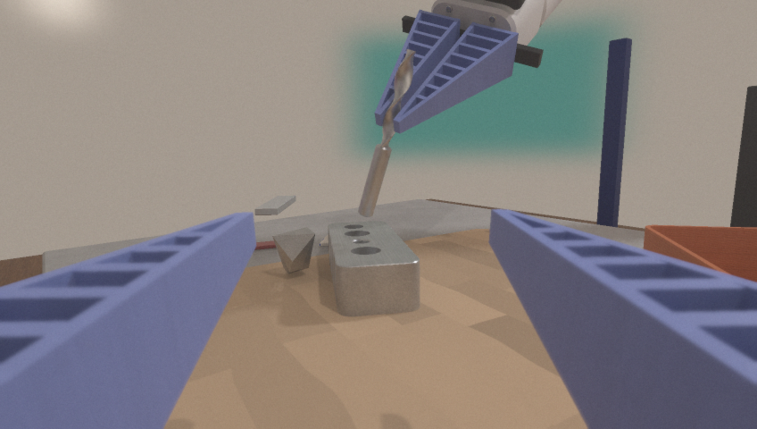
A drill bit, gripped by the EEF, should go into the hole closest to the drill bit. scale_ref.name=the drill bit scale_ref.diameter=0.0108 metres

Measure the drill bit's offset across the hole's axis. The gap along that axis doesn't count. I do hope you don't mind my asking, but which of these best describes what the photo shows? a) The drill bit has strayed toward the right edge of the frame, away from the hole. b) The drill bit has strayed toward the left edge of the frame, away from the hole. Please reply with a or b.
a
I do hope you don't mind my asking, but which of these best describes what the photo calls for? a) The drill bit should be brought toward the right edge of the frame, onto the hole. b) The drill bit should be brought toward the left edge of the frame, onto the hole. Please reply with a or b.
b
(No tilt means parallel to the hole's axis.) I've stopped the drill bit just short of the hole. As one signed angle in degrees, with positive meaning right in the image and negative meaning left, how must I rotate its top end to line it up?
-16°
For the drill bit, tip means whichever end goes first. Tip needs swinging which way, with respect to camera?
Toward the camera.
